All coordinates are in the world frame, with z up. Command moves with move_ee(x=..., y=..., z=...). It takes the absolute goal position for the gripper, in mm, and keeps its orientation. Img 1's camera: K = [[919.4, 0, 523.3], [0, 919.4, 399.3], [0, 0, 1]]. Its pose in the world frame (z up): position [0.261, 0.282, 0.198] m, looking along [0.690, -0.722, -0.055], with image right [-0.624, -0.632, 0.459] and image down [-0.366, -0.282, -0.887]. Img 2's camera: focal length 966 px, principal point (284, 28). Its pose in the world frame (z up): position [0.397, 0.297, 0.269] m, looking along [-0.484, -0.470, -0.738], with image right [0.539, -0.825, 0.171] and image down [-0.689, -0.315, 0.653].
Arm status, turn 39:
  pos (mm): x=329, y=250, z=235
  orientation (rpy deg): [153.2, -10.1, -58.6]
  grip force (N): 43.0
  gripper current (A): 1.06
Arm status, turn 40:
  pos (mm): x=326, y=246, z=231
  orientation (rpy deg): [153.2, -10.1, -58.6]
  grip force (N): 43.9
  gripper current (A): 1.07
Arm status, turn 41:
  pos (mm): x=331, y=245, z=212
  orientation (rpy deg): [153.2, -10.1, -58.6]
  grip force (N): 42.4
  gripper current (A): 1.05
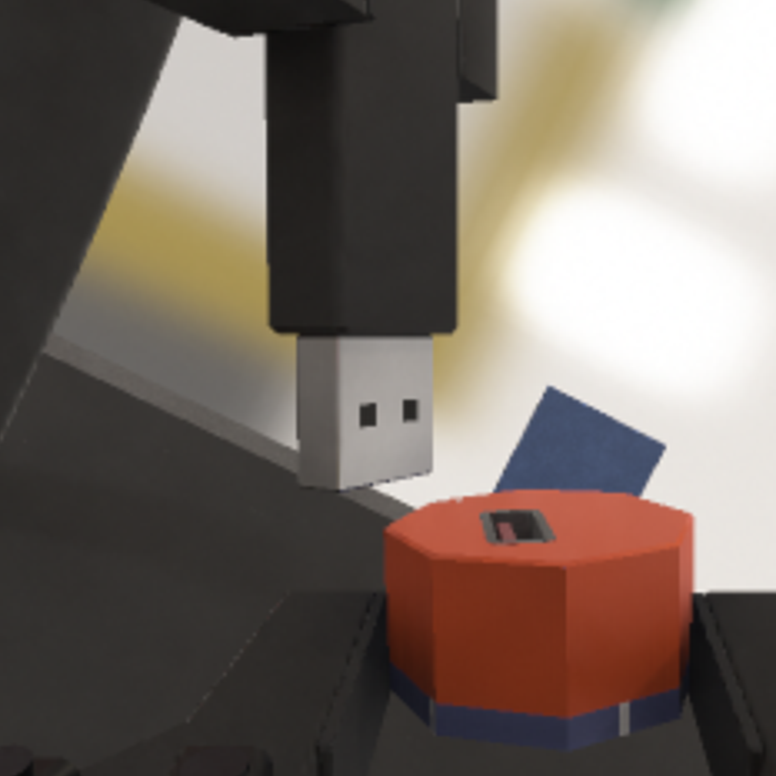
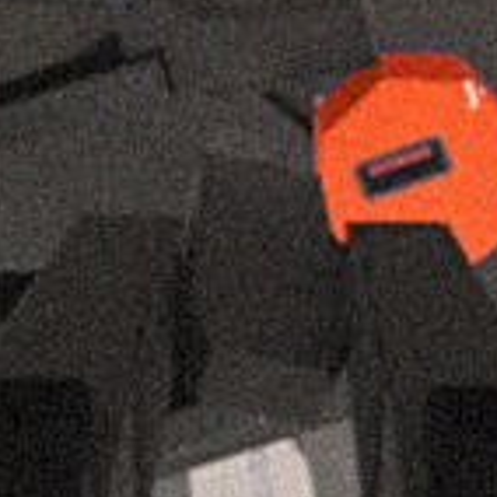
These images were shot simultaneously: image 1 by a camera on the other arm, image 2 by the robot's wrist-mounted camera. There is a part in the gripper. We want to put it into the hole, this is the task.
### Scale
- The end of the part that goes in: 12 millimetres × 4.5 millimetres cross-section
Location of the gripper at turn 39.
x=329, y=250, z=235

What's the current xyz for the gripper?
x=331, y=245, z=212

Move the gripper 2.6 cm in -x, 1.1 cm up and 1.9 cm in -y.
move_ee(x=305, y=226, z=223)
